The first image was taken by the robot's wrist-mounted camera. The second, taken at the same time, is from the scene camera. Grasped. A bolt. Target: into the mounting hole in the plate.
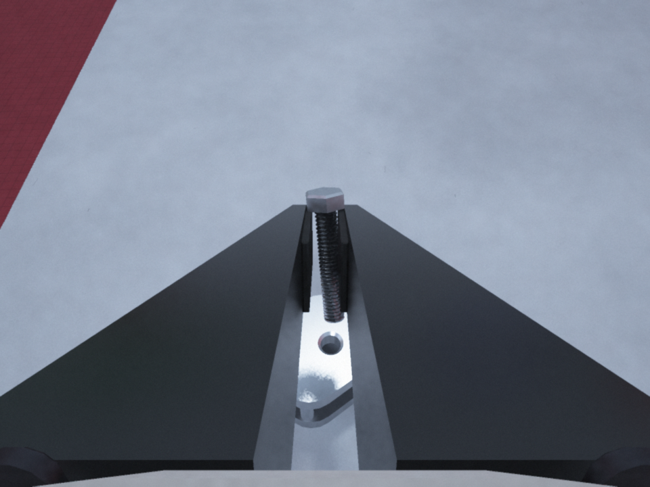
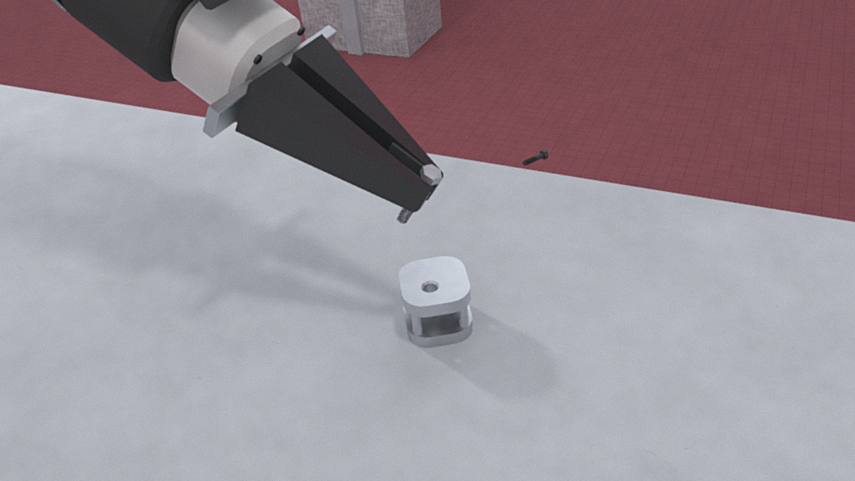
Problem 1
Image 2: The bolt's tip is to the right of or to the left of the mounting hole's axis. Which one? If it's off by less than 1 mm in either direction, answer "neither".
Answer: left
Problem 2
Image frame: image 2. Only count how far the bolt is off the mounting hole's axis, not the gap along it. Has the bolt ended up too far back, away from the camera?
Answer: Yes
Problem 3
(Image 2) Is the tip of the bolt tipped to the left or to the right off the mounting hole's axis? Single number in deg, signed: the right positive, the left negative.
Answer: -29
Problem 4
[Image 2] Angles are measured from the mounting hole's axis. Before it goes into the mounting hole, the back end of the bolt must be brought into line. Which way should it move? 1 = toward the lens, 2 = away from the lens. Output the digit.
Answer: 2
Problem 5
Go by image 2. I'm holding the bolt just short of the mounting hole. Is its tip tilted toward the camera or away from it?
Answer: Away from the camera.
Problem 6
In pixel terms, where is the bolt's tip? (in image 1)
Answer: (334, 318)
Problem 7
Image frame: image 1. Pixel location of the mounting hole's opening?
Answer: (330, 343)
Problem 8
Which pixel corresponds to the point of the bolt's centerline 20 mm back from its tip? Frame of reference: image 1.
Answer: (329, 252)
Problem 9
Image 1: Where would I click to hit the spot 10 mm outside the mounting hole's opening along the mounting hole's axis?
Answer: (330, 330)
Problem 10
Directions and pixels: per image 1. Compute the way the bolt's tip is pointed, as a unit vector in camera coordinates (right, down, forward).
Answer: [0.08, 0.93, 0.35]
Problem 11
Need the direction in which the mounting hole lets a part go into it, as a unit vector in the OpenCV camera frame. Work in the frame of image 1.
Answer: [0.00, 0.61, 0.79]
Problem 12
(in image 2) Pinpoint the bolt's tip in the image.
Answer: (401, 219)
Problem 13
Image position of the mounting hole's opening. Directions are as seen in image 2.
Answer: (430, 286)
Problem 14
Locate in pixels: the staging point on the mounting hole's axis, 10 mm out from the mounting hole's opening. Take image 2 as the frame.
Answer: (428, 272)
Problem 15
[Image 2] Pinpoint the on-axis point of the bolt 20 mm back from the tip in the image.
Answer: (418, 194)
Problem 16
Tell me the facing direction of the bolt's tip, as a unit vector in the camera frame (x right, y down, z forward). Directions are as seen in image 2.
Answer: [-0.43, 0.60, 0.68]
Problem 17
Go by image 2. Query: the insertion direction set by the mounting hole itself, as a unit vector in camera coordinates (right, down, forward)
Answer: [0.09, 0.79, 0.61]
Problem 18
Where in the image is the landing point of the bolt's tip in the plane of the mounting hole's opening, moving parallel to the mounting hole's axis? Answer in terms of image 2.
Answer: (409, 281)
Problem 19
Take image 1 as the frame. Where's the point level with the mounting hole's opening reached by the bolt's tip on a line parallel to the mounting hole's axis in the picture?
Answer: (332, 374)
